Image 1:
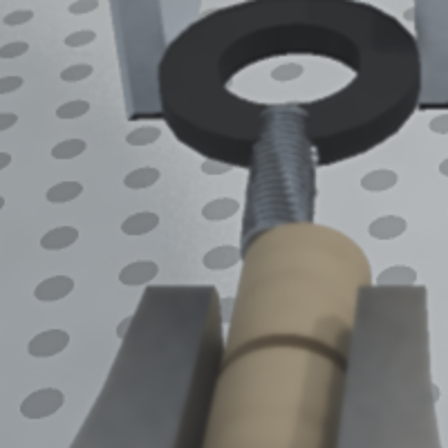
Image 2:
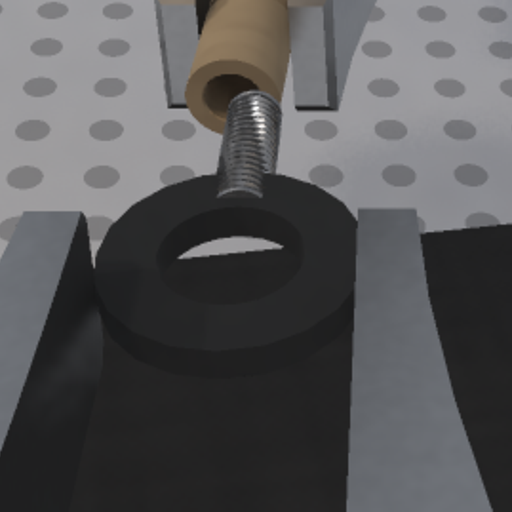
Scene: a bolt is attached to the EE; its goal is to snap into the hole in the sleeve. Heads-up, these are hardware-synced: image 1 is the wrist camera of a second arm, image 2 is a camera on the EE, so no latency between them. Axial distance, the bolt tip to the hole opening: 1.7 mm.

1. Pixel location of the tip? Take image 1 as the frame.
(275, 253)
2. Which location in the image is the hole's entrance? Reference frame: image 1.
(306, 275)
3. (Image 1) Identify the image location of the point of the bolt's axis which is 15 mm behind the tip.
(289, 94)
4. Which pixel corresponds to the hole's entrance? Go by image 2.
(232, 98)
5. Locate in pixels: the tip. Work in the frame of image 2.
(255, 112)
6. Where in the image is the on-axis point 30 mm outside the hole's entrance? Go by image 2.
(150, 436)
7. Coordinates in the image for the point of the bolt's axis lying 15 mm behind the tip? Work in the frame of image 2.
(234, 250)
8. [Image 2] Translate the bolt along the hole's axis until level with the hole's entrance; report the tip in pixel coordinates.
(258, 97)
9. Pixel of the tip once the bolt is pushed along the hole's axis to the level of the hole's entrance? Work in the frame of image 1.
(271, 272)
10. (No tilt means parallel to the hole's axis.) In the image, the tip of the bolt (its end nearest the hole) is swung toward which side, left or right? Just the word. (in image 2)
left
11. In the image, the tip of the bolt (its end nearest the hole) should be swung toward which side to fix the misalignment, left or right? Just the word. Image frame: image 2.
right
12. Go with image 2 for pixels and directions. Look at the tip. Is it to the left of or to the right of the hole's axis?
Right
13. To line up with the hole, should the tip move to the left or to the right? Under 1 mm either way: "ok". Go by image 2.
Left
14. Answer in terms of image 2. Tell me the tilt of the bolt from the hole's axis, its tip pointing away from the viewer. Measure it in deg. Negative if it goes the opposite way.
4
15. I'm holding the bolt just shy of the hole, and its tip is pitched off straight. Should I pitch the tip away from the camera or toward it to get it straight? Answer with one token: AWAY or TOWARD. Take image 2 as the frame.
TOWARD
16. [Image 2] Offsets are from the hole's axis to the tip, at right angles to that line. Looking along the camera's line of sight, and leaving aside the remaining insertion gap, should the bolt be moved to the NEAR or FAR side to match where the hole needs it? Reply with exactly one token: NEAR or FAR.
FAR
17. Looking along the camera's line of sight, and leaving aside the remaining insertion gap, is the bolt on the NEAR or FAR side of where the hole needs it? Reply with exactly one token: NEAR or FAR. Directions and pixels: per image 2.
NEAR
